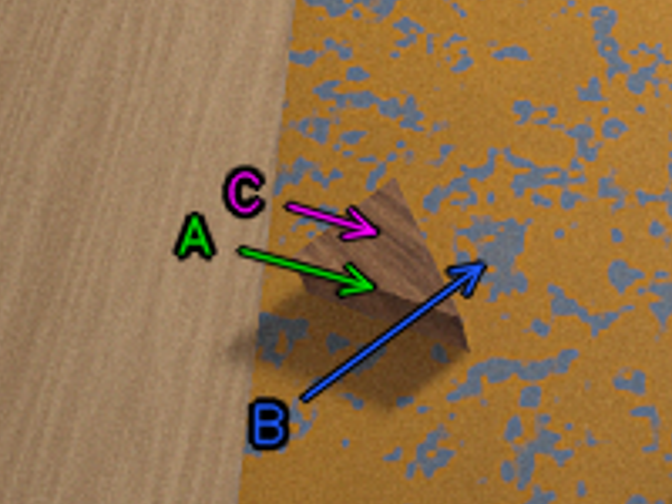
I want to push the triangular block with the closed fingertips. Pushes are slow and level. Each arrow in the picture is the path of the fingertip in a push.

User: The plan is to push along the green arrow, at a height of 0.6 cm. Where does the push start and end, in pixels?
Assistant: From [241, 250] to [370, 286]

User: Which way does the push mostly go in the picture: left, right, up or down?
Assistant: right

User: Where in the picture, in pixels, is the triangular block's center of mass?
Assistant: [387, 267]

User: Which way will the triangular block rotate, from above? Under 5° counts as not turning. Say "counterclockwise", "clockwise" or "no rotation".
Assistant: counterclockwise
